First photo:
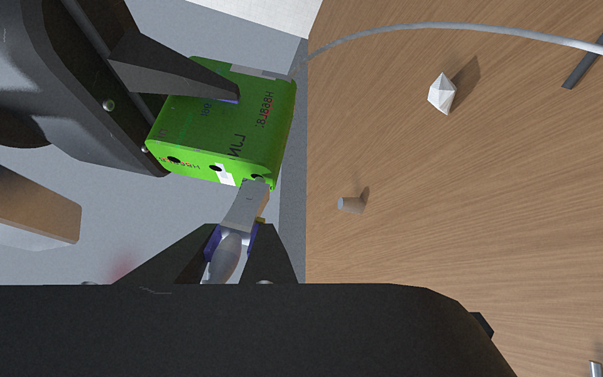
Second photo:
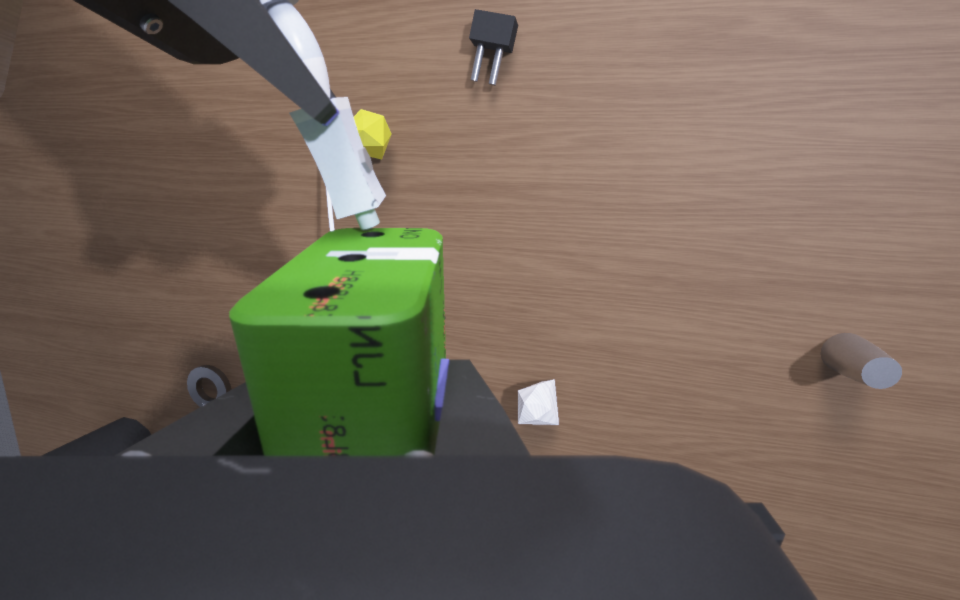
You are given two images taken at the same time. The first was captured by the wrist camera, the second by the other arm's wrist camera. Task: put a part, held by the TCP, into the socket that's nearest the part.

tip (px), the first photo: (260, 180)
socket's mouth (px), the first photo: (257, 176)
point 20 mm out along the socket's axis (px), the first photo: (245, 218)
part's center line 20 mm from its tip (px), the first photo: (244, 216)
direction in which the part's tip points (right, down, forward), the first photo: [0.22, -0.73, 0.64]
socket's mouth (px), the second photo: (372, 234)
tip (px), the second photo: (370, 225)
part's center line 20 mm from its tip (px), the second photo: (337, 146)
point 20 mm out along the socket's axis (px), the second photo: (365, 151)
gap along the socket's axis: 1.8 mm
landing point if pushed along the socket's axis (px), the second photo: (370, 232)
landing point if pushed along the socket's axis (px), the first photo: (261, 176)
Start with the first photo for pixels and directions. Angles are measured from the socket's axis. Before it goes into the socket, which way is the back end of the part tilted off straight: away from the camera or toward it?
The back end is tilted 16° toward the camera.
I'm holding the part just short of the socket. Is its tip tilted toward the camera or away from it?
Away from the camera.
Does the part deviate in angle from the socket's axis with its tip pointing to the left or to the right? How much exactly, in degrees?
7° right
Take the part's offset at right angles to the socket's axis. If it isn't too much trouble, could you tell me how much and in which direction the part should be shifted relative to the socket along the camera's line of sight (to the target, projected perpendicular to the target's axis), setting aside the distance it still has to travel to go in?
1.3 mm away from the camera
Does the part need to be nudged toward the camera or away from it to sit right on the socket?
Away from it
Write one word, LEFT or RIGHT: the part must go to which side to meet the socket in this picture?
LEFT
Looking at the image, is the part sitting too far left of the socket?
No
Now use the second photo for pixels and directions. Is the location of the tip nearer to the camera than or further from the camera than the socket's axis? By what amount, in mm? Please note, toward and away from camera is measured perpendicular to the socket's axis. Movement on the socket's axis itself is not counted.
2.2 mm further
